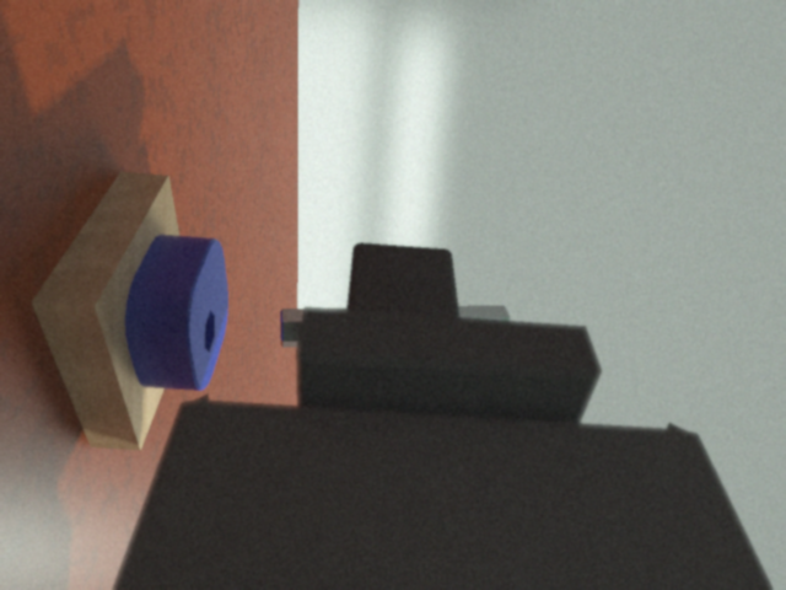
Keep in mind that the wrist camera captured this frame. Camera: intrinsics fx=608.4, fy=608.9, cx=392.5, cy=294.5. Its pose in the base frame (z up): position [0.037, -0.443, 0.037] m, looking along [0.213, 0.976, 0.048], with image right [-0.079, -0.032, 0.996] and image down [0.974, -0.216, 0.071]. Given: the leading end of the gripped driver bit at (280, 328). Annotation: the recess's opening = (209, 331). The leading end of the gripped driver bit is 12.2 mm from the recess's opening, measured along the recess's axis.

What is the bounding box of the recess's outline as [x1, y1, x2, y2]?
[204, 310, 215, 352]

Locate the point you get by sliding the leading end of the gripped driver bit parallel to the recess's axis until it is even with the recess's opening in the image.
(213, 323)

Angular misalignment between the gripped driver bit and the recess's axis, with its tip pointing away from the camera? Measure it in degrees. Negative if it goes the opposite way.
-8

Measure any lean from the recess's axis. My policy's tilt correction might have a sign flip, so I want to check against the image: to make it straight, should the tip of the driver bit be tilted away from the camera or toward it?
The tip should be tilted away from the camera.

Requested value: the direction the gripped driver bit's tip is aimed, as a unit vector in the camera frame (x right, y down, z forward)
[-0.98, 0.01, -0.19]

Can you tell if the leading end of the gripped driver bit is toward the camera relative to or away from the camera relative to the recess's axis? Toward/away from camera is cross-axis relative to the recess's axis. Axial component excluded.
away

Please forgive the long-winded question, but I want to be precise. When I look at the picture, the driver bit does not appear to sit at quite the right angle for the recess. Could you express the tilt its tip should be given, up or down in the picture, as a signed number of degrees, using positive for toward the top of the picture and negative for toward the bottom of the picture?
+5°

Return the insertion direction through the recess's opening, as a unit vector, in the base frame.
[0.00, 0.00, -1.00]

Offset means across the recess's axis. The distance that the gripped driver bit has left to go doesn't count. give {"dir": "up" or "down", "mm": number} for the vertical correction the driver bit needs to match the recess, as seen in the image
{"dir": "down", "mm": 1.4}

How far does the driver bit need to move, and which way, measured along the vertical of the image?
1.4 mm toward the bottom

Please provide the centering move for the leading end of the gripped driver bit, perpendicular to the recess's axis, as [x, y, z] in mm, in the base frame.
[0.8, -2.4, 0.0]

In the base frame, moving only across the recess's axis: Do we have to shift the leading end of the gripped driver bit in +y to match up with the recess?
no
